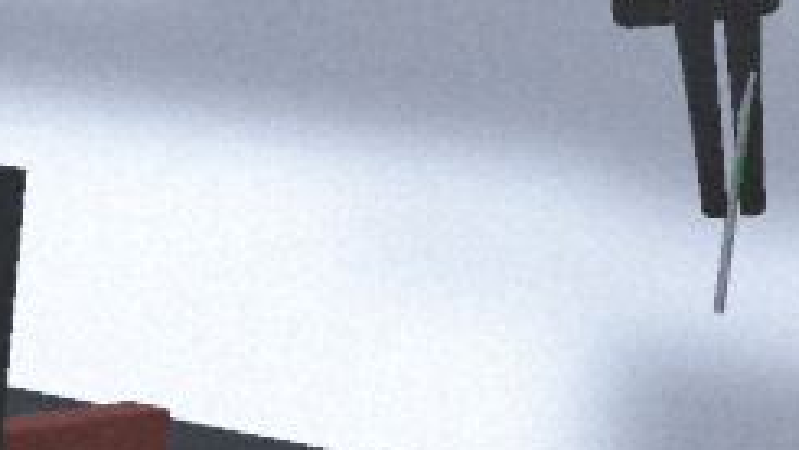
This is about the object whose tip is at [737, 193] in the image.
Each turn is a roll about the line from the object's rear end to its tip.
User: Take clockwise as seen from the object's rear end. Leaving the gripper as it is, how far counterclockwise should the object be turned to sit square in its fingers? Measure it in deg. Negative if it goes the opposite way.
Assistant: -10.5
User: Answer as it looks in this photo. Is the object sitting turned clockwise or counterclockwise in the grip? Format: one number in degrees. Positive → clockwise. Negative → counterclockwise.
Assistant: +10.5
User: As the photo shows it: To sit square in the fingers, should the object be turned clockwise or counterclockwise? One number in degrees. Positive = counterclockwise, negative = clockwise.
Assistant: +10.5
